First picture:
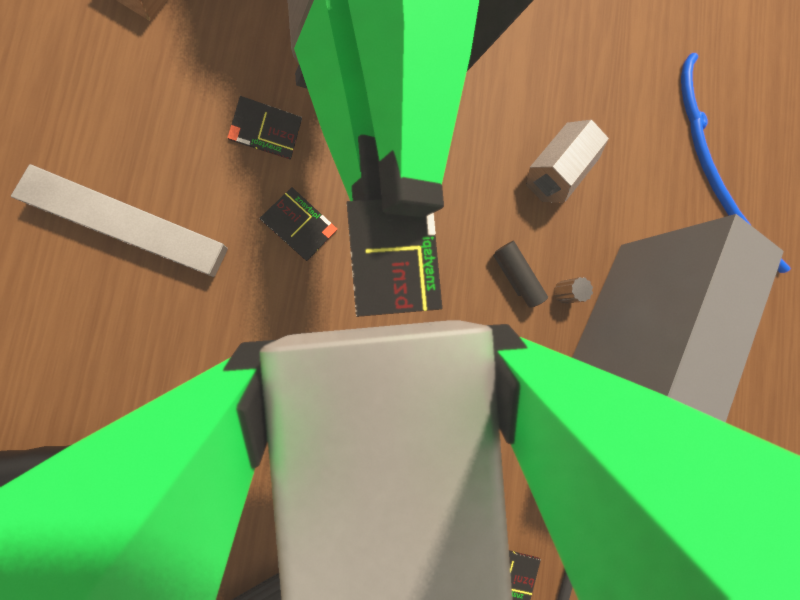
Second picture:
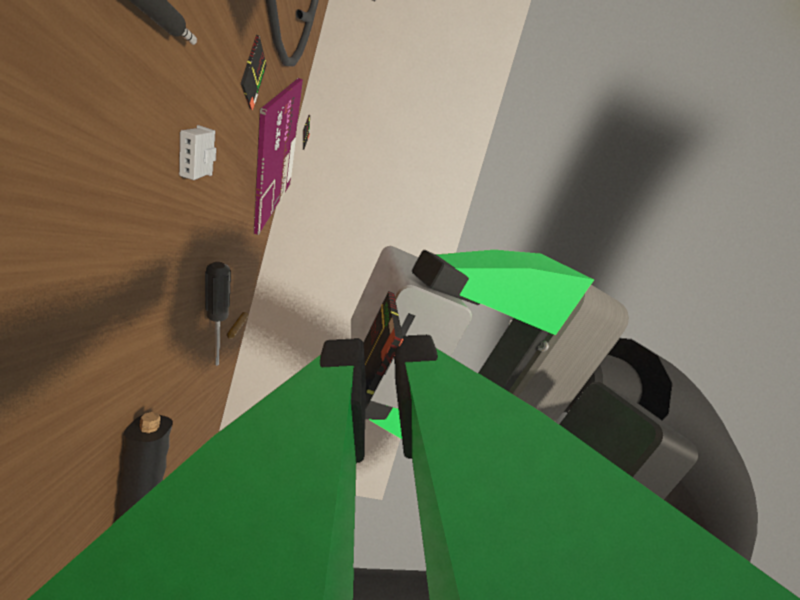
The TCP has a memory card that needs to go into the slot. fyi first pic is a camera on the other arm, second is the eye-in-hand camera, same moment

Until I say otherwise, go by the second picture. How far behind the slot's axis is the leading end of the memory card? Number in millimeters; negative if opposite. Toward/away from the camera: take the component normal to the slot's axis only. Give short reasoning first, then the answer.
The second picture: leading end at (375, 324), slot at (396, 344)
The first picture: leading end at (399, 313), slot at (382, 328)
Let g be the gap along the axis, d the offset away from the second picture's camera, and s the offset to the right in the second picture
s ≈ -5.3 mm
In the second picture it looks -8.1 mm out along the axis: 0.5 g + 0.87 d + 0.04 s = -8.1
In the first picture it looks 3.9 mm out along the axis: 1.0 g - 0.05 d - 0.06 s = 3.9
Solving: g = 3.0 mm, d = -10.8 mm
So: -10.8

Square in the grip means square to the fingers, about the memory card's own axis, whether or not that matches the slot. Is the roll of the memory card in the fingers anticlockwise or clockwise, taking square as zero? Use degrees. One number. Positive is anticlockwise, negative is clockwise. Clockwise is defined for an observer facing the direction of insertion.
-27

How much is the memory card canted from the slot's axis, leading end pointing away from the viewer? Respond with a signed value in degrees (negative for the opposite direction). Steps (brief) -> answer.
If it were straight, the memory card would be seen about 26° from end-on
It's seen about 24° from end-on
Its back end leans 26 - 24 = 2° toward the viewer, so its leading end points away from the viewer
So: 2

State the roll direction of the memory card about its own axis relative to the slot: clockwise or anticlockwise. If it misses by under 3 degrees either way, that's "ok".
ok
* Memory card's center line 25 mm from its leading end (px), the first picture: (391, 224)
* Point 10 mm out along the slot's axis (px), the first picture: (378, 288)
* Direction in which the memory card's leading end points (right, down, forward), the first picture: [0.09, 0.99, -0.05]
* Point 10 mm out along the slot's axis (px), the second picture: (400, 360)
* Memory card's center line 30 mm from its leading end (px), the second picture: (377, 374)
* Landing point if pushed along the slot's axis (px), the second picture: (374, 320)
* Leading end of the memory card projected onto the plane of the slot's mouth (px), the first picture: (400, 323)

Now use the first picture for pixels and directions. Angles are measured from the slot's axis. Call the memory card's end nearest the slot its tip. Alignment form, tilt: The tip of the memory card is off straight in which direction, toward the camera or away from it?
The tip is off straight by 4° toward the camera.
